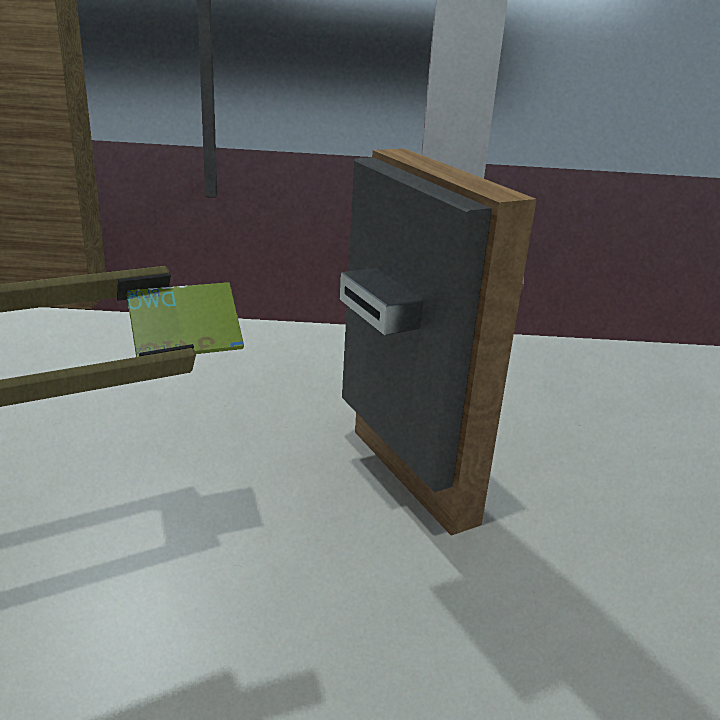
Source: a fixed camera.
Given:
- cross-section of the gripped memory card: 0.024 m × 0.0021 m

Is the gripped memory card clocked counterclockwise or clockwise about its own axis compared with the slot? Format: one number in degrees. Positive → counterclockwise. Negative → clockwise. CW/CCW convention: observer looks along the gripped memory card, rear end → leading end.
-33
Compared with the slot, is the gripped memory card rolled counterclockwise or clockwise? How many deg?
Clockwise, 33°
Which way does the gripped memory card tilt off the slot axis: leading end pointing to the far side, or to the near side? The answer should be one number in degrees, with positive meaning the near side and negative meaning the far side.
7
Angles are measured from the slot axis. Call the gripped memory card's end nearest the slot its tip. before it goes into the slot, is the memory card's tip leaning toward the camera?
yes
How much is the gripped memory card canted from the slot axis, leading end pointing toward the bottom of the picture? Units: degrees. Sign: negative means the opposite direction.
3
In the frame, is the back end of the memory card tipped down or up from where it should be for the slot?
up
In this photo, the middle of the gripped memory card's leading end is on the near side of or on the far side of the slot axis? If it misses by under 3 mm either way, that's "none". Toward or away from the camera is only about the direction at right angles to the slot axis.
Far side
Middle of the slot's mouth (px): (361, 302)
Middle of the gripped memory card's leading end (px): (236, 314)
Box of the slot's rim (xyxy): [344, 285, 380, 321]
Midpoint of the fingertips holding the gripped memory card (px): (180, 318)
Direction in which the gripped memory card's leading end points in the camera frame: [0.93, -0.12, 0.34]
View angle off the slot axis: 63°
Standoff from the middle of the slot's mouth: 42.4 mm
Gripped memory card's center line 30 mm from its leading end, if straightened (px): (140, 329)
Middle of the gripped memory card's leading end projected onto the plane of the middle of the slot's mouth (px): (354, 297)
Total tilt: 7°
